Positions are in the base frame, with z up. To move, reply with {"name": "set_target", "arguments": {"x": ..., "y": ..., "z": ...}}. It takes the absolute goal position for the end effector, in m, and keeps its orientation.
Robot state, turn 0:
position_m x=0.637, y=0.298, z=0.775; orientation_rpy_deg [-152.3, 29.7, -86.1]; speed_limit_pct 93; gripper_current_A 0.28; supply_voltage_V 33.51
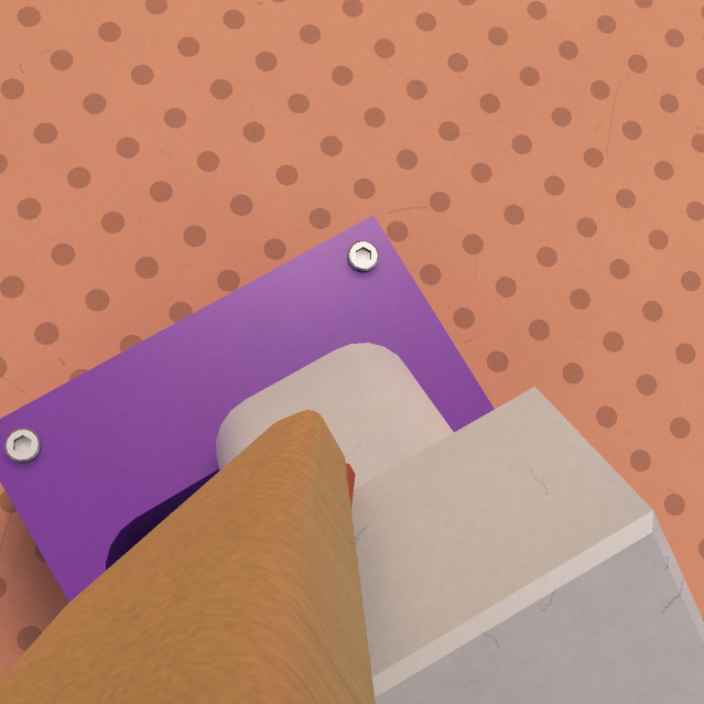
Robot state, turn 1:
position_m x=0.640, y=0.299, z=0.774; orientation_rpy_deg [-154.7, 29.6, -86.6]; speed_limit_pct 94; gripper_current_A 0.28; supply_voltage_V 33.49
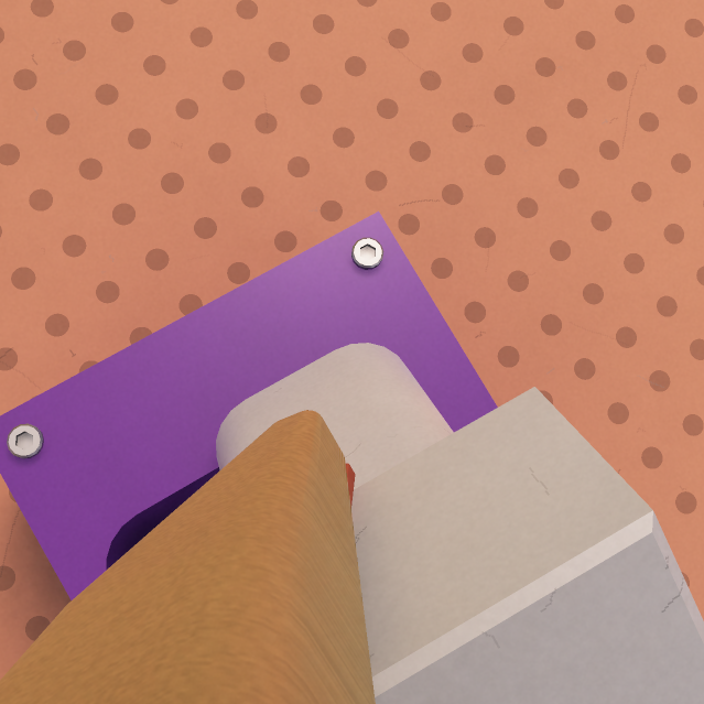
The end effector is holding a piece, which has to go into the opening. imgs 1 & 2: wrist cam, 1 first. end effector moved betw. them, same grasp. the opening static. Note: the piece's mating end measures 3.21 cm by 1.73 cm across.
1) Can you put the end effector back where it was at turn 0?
{"name": "set_target", "arguments": {"x": 0.637, "y": 0.298, "z": 0.775}}
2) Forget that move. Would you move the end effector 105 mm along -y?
{"name": "set_target", "arguments": {"x": 0.640, "y": 0.194, "z": 0.774}}
